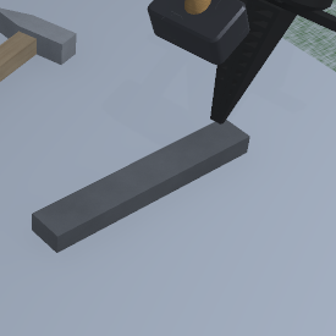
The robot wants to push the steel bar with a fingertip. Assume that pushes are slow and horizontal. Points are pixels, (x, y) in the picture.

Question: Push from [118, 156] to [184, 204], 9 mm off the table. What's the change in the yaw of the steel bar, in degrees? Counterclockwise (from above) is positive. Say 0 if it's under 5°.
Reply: -29
